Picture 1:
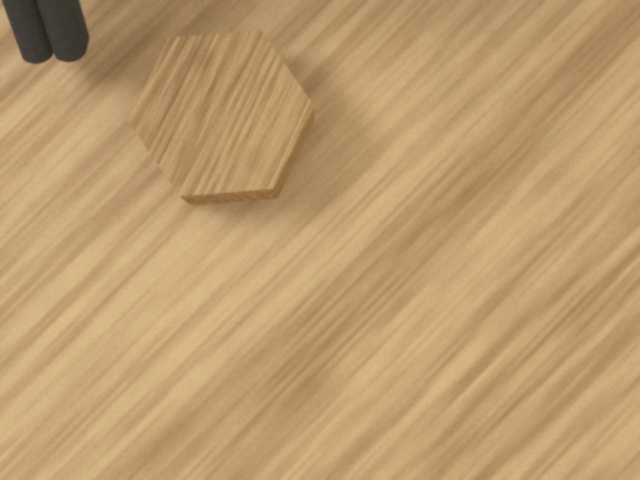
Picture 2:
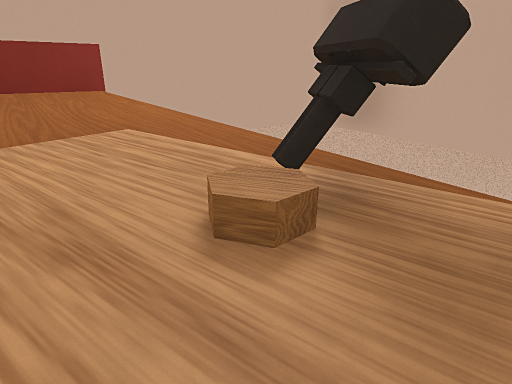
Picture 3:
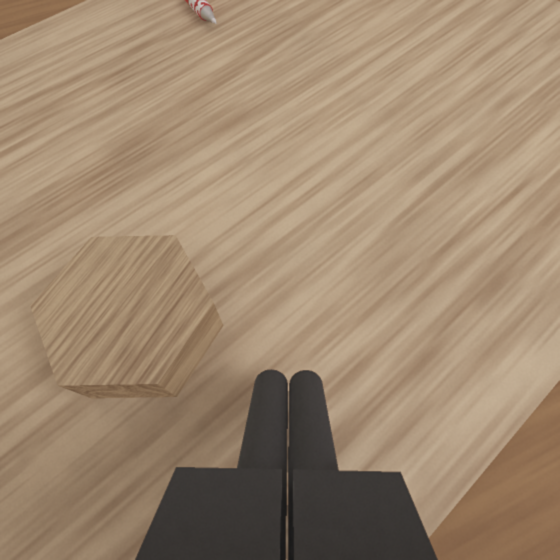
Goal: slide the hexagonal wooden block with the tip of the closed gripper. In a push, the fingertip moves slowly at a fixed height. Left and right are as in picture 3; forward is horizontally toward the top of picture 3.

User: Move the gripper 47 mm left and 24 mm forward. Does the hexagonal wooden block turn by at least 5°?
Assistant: No

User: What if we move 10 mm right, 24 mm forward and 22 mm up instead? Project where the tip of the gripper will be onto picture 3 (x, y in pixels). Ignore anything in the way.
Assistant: (318, 306)

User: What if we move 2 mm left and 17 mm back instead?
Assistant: (282, 449)
